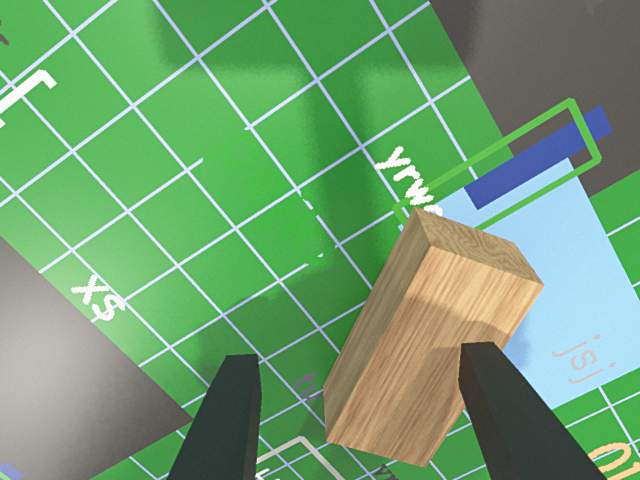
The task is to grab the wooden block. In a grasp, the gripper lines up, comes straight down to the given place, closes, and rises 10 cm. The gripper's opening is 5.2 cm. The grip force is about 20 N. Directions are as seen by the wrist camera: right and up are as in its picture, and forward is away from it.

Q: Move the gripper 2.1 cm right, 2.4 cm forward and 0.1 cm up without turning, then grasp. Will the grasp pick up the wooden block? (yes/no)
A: yes

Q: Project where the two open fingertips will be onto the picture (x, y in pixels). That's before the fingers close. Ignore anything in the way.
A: (337, 351) and (510, 342)

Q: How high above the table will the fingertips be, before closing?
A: 1.5 cm

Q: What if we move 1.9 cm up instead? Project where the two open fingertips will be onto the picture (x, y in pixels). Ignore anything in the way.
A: (259, 299) and (459, 289)
